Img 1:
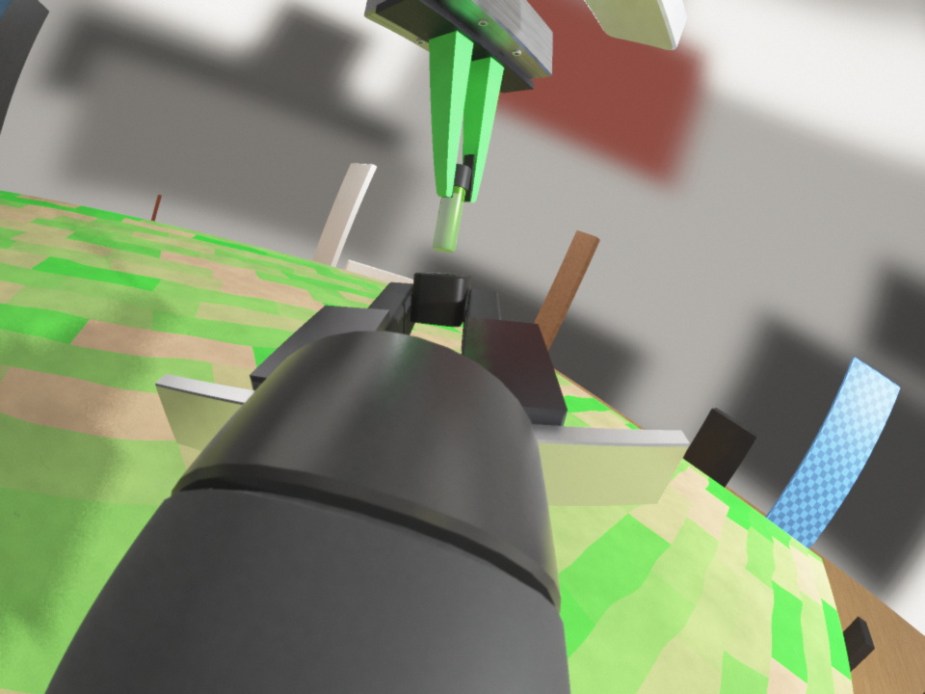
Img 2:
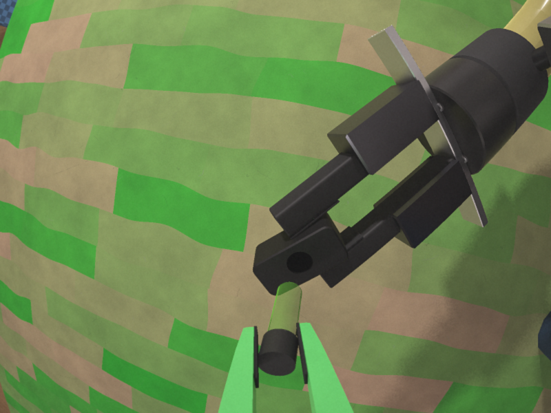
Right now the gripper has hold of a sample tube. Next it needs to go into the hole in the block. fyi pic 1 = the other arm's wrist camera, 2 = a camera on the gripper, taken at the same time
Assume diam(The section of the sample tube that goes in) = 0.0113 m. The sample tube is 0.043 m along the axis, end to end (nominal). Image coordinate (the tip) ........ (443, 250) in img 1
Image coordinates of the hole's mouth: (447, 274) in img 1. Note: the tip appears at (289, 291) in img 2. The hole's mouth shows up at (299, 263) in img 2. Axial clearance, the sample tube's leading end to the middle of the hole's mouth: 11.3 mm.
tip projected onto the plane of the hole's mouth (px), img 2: (289, 277)
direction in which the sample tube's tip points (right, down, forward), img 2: [0.15, -0.37, 0.92]
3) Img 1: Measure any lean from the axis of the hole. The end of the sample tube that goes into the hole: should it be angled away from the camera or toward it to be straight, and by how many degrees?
Away from the camera, 6°
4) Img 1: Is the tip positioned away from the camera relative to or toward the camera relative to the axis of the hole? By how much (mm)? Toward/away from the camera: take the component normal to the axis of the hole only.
away, 9 mm
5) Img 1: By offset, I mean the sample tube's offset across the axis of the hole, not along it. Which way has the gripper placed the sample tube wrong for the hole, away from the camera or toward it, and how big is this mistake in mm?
Away from the camera, 9 mm.
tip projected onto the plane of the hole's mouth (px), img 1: (440, 273)
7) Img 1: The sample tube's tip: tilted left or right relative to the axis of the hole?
left
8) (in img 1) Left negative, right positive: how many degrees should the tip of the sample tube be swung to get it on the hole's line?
4°
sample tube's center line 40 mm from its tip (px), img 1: (457, 174)
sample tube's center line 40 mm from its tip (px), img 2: (277, 357)
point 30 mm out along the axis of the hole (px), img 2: (303, 302)
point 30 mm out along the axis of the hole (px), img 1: (453, 210)
